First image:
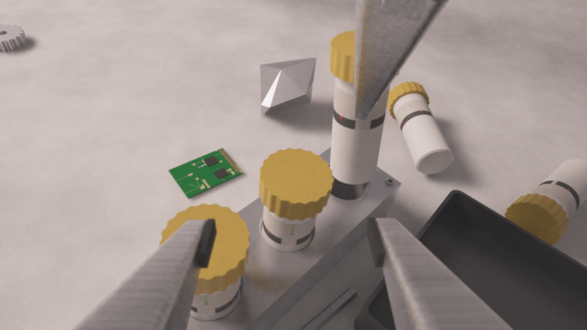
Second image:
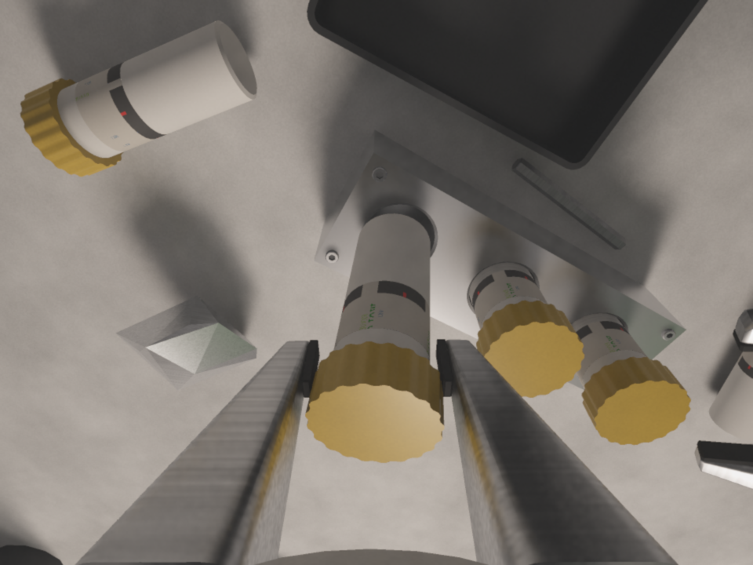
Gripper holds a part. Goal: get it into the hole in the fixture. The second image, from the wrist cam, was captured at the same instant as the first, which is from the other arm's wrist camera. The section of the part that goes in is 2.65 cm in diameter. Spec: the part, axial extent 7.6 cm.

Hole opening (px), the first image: (345, 180)
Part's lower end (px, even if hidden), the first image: (352, 170)
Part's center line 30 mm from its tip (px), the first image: (357, 127)
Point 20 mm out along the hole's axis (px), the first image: (353, 157)
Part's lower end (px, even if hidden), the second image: (394, 243)
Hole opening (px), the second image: (399, 239)
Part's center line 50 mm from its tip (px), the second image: (383, 344)
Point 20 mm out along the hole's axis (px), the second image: (401, 264)
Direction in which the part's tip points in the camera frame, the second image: [0.09, -0.64, 0.76]
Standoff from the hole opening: 7.7 mm
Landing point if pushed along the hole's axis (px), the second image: (393, 234)
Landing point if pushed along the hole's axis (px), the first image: (349, 178)
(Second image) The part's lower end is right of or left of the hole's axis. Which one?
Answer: Left
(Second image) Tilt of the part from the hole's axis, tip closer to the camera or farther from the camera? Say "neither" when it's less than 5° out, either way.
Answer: Closer
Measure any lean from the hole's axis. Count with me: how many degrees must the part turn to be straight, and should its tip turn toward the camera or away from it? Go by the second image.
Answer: 8 degrees, away from the camera.
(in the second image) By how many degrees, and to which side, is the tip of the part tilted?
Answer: 6° to the right
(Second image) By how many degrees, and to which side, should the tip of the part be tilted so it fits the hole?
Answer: 6° to the left
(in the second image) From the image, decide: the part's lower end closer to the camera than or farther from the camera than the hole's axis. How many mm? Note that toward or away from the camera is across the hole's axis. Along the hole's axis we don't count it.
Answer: Closer, 2.2 mm
